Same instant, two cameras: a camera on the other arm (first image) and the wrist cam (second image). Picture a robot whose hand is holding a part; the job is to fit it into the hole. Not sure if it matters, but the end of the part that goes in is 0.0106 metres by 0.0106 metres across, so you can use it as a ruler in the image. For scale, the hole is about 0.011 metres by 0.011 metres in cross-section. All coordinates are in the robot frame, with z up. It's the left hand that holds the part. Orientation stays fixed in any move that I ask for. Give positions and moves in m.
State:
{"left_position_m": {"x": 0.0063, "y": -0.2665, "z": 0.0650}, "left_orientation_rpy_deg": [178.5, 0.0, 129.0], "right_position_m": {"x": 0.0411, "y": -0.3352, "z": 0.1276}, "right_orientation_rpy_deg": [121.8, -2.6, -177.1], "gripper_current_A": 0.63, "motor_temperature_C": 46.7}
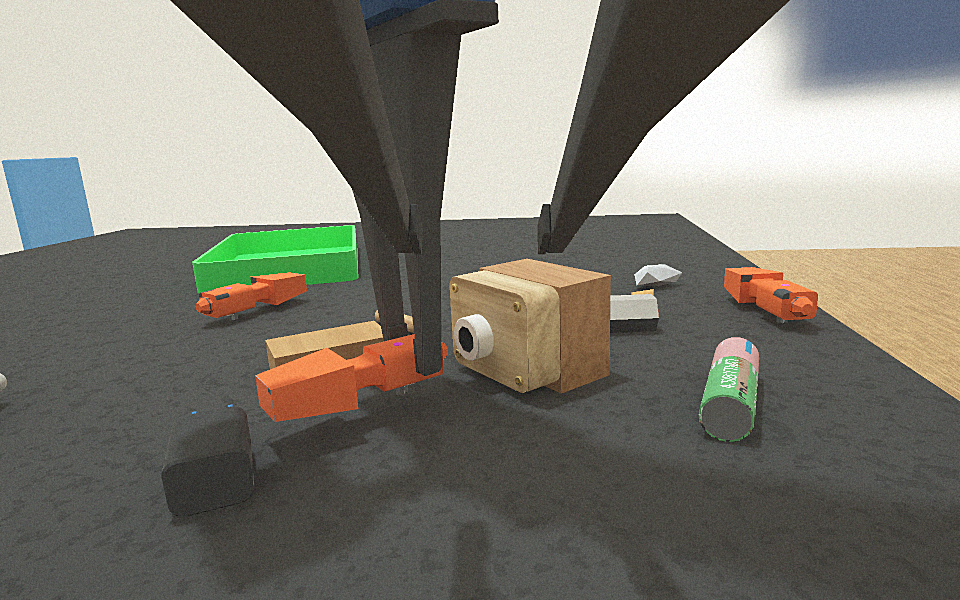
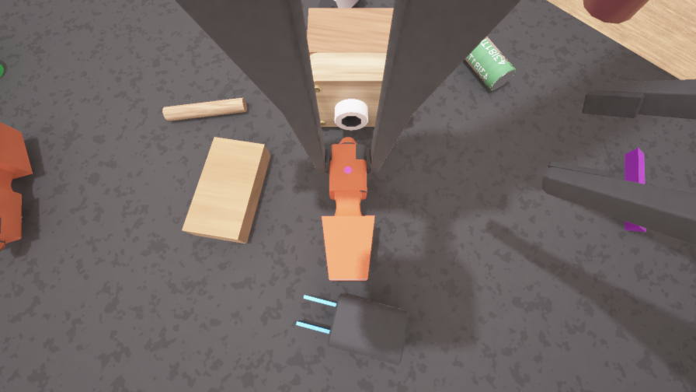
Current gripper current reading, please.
0.63 A
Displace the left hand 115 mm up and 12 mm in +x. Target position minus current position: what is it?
{"x": 0.0120, "y": 0.0000, "z": 0.1150}
